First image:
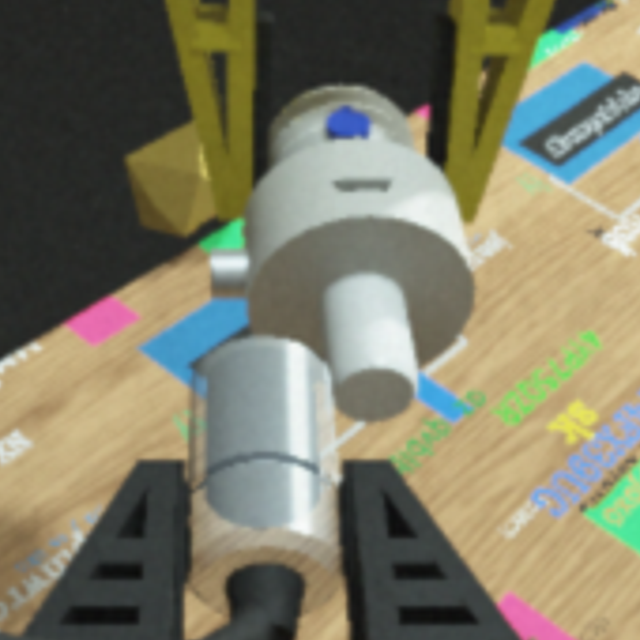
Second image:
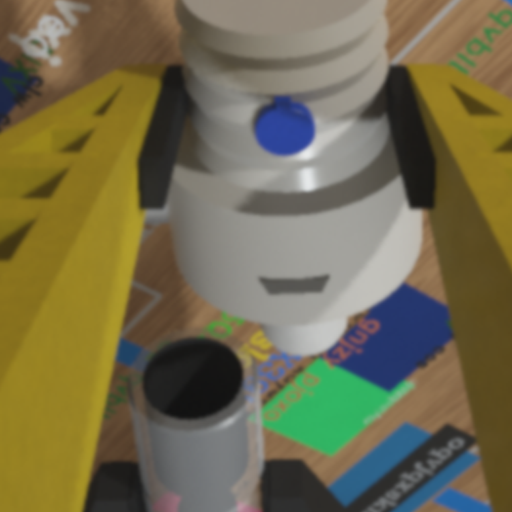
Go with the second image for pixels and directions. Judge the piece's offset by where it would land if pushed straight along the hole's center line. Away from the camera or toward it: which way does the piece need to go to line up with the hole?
toward
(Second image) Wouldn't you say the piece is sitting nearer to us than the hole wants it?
No
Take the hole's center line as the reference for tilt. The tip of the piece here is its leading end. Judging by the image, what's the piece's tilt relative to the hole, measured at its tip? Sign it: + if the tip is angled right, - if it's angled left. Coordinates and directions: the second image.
2°
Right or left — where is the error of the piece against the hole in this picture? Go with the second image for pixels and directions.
Right
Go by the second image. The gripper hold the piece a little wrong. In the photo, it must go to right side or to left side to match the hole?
Left side
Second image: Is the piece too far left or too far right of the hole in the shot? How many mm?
Right, 13 mm
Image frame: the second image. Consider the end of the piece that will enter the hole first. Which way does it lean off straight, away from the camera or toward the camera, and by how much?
Toward the camera, 2°
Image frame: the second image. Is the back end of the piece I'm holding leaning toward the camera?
No.
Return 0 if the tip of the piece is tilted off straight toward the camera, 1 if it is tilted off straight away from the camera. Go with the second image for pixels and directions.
0
